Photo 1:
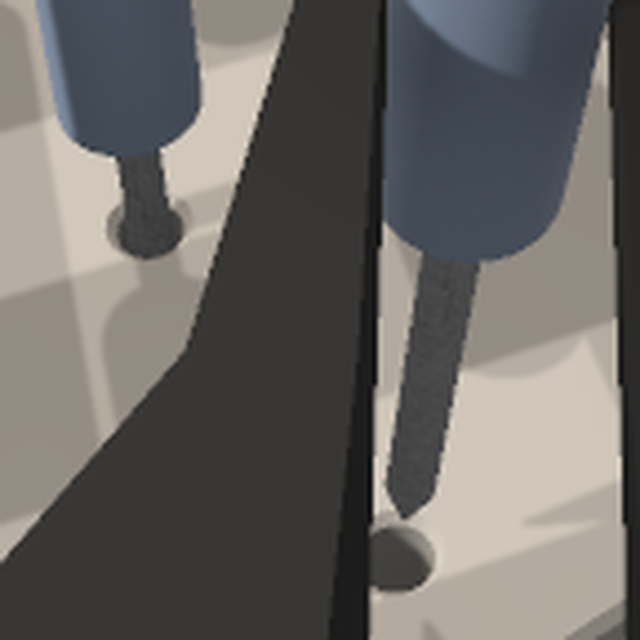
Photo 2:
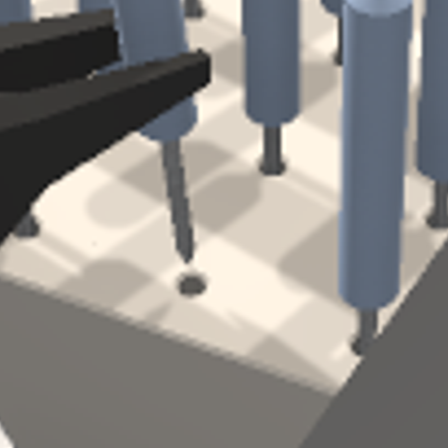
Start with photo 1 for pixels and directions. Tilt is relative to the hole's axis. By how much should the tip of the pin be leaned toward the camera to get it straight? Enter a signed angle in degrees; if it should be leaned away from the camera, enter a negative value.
7°

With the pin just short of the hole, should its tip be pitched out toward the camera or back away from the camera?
Out toward the camera

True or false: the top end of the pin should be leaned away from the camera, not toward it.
True

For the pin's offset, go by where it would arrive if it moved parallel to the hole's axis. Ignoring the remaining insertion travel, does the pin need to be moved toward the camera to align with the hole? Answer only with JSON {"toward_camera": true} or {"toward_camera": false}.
{"toward_camera": false}

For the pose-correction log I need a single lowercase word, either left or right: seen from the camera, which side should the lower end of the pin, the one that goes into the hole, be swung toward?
right
